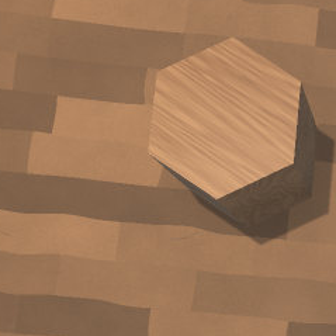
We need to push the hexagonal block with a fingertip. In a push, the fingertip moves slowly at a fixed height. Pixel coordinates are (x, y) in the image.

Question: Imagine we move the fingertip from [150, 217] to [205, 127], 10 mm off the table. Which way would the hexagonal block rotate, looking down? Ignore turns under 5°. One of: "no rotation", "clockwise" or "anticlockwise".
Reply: clockwise
